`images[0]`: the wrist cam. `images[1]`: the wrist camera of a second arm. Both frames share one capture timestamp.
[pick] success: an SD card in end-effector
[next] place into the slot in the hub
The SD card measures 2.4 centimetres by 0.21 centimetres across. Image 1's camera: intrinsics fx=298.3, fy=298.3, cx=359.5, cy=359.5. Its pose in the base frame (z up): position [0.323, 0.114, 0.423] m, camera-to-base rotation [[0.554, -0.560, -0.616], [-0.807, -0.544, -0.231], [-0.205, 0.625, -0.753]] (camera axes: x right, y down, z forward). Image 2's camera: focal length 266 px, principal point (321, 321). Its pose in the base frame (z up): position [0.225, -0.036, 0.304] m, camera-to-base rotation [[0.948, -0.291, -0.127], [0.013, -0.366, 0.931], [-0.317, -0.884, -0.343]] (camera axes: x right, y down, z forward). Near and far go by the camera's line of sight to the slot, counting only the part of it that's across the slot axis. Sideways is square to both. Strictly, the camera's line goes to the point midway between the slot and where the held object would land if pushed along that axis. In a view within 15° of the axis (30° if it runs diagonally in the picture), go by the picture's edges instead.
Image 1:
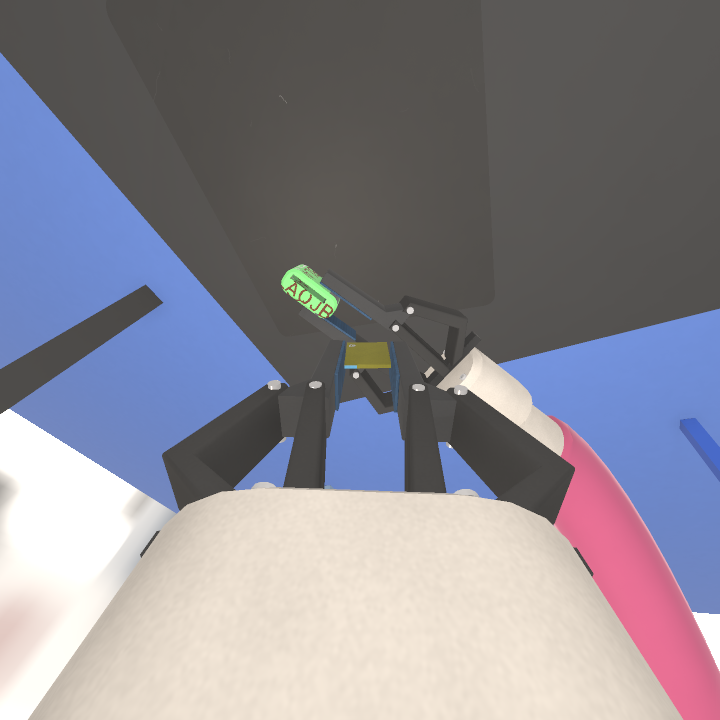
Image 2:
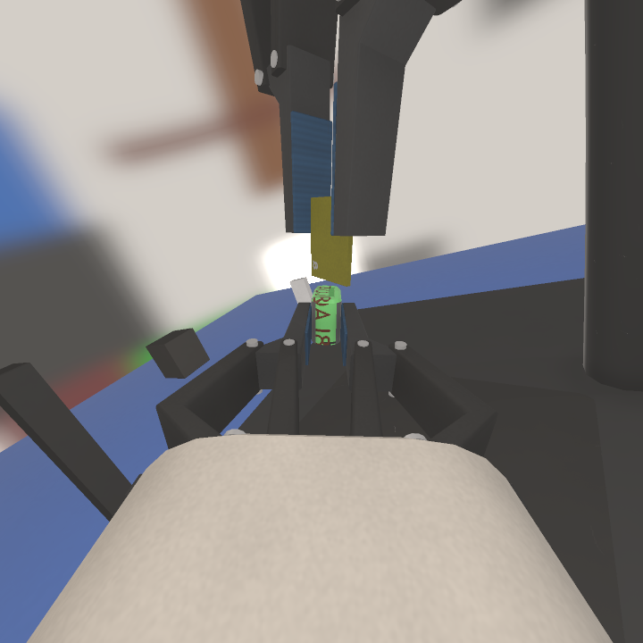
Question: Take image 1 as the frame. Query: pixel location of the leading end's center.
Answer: (366, 343)
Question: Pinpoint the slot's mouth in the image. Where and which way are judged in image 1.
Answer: (308, 289)
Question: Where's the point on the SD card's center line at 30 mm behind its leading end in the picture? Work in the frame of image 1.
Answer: (367, 364)
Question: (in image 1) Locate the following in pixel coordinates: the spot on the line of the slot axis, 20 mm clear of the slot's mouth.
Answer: (302, 295)
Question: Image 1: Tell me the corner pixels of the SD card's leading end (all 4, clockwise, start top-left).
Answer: (347, 342), (386, 342), (386, 345), (347, 345)
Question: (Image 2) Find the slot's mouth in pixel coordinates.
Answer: (331, 291)
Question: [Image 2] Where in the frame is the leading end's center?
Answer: (329, 280)
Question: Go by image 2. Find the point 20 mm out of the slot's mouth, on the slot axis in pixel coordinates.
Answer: (332, 257)
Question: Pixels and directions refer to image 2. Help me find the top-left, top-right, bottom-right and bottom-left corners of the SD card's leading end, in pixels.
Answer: (311, 275), (314, 275), (350, 286), (346, 286)
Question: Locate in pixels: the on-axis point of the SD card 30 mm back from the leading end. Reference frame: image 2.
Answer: (330, 202)
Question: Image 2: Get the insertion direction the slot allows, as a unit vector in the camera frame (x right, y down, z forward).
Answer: [-0.01, 0.94, 0.35]
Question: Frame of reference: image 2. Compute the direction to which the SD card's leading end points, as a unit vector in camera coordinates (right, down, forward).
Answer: [-0.01, 0.93, 0.37]
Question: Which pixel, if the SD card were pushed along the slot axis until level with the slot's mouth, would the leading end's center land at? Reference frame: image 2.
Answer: (328, 317)
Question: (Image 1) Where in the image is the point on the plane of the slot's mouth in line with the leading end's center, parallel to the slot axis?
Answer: (367, 335)
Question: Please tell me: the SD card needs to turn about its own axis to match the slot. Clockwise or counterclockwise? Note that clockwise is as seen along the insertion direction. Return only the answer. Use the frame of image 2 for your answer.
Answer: clockwise
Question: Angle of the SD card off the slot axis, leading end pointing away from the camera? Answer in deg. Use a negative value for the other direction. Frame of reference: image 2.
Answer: 1
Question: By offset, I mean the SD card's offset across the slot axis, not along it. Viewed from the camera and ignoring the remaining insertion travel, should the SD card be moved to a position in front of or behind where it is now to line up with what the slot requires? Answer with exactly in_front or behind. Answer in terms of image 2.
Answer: behind
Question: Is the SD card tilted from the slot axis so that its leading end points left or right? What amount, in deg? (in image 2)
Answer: 0°
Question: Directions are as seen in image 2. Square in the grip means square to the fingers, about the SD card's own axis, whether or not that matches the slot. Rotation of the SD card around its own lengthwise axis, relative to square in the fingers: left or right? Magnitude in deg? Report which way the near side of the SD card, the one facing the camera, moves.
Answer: right, 2°
